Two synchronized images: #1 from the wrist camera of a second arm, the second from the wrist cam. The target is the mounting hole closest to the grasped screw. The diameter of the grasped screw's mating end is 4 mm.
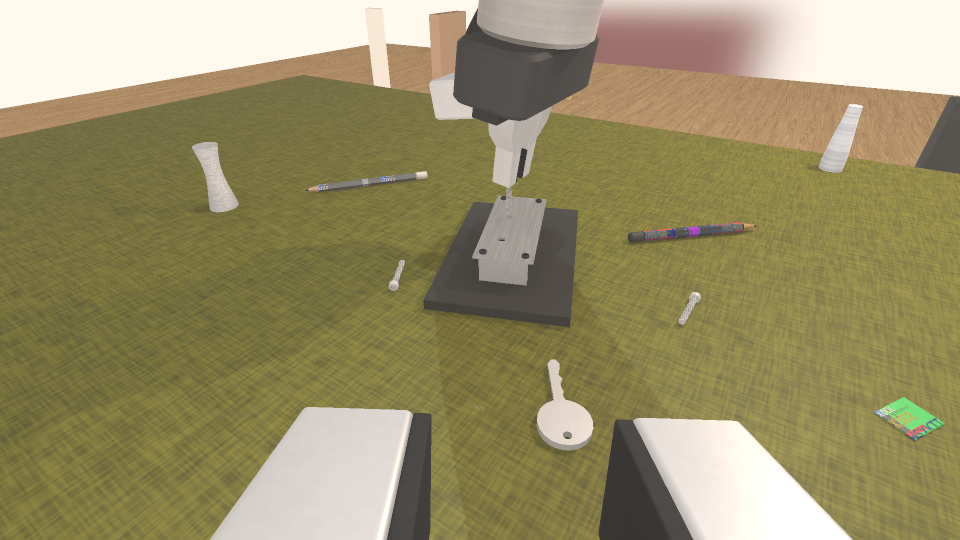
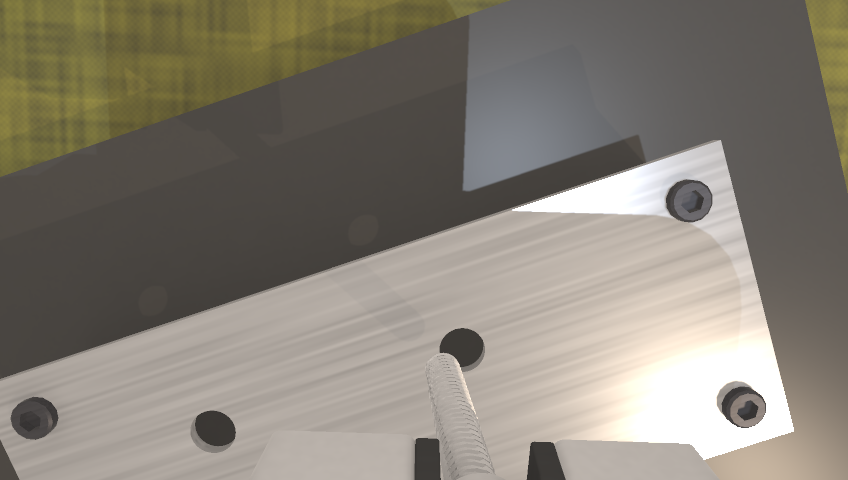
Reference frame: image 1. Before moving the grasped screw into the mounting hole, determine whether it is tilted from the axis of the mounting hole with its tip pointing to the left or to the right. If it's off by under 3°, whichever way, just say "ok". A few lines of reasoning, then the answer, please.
Tip at (508, 212)
10 mm back along its center line: (508, 199)
If it were straight, that would be at (508, 199)
The difference has a component of 0.3 px to the right
At about 1.45 px/mm, that's 0.3 / 1.45 = 0.2 mm
Its rear end leans asin(0.2 / 10) = 1° that way, so its tip points to the left
=> ok
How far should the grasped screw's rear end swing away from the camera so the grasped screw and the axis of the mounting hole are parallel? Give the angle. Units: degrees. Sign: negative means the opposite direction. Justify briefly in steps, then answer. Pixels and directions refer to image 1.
If it were straight, the grasped screw would be seen about 64° from end-on
It's seen about 66° from end-on
Its rear end leans 66 - 64 = 2° further from the camera, so its tip points nearer to the camera
=> -2
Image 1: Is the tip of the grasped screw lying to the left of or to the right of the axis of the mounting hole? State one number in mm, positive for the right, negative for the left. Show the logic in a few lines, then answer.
Tip at (508, 212), mounting hole at (509, 217)
Gap along the axis ≈ 5.1 mm
Pushed straight in, it lands at (507, 219)
Its miss has a component of 1.2 px to the left
Scale that way ≈ 1.41 px/mm
Offset = 1.2 / 1.41 = 0.9 mm
=> -0.9
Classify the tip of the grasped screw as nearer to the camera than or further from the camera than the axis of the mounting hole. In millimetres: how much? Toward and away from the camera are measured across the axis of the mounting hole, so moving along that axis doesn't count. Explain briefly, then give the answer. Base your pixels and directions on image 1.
Image 1: tip at (508, 212), mounting hole at (509, 217)
Image 2: tip at (442, 368), mounting hole at (462, 350)
Let g be the gap along the axis, d the offset away from image 1's camera, and s the offset to the right in image 1
s ≈ -0.9 mm
In image 1 it looks 3.4 mm out along the axis: 0.89 g + 0.45 d = 3.4
In image 2 it looks -2.6 mm across the axis (right is positive): 0.97 d + 0.22 s = -2.6
Solving: g = 5.1 mm, d = -2.5 mm
=> nearer, 2.5 mm
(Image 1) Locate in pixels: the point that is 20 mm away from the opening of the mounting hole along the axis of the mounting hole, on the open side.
(509, 191)
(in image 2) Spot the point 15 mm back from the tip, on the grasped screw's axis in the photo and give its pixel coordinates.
(458, 431)
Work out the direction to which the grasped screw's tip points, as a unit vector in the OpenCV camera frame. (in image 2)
[-0.06, -0.16, 0.99]
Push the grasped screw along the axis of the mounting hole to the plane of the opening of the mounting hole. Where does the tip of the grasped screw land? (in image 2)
(440, 353)
